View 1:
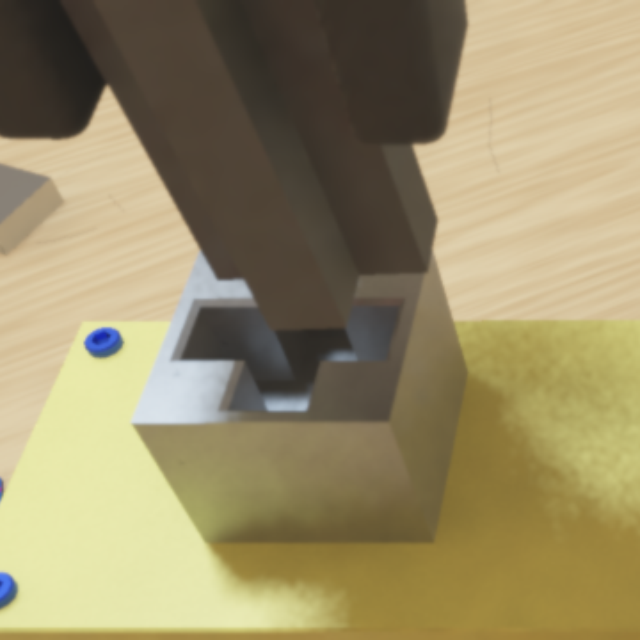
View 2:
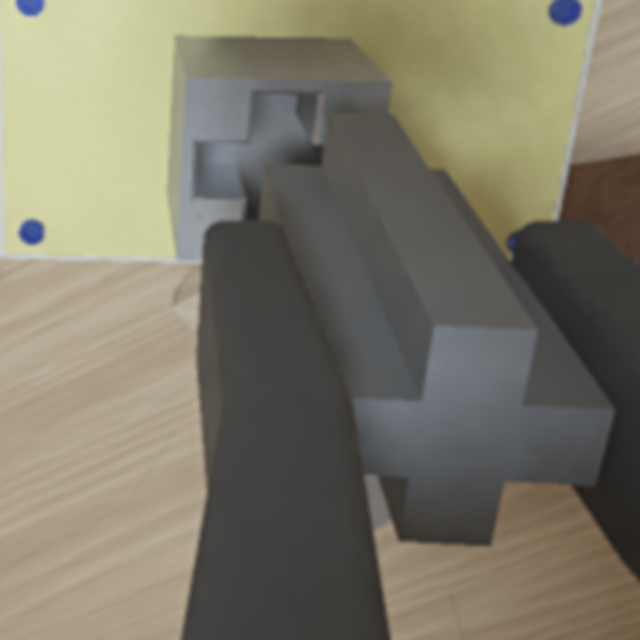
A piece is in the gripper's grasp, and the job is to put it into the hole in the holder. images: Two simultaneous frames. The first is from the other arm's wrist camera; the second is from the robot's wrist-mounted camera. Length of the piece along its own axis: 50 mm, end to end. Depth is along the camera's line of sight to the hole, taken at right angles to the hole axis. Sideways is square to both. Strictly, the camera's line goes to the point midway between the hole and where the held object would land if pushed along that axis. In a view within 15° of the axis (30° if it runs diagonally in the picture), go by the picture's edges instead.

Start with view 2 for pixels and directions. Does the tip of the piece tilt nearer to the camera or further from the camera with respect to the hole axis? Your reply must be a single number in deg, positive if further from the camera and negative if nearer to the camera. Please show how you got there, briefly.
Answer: Tip at x=350, y=194
30 mm back along its center line: x=406, y=317
If it were straight, that would be at x=417, y=307
The difference has a component of 4.8 px further from the camera
At about 7.64 px/mm, that's 4.8 / 7.64 = 0.6 mm
Its tail end leans asin(0.6 / 30) = 1° that way, so its tip points nearer to the camera
Final answer: -1
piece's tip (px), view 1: x=329, y=250
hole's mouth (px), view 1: x=289, y=328
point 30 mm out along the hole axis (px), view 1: x=205, y=133
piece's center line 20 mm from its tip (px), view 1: x=269, y=116
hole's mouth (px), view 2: x=280, y=174
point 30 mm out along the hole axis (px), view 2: x=323, y=271
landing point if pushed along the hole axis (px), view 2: x=332, y=163
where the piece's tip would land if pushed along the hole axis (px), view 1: x=354, y=317
